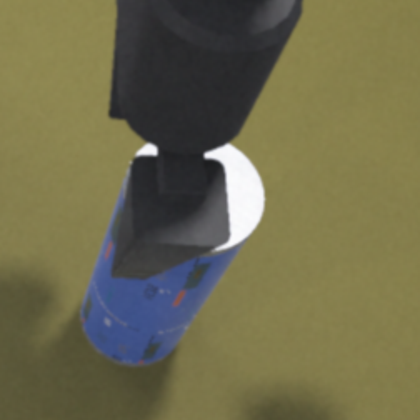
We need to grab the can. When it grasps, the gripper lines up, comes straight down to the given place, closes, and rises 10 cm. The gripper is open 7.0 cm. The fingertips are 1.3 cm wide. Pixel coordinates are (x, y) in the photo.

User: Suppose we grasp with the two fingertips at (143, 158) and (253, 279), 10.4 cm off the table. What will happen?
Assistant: It's held firmly, and lifts cleanly.
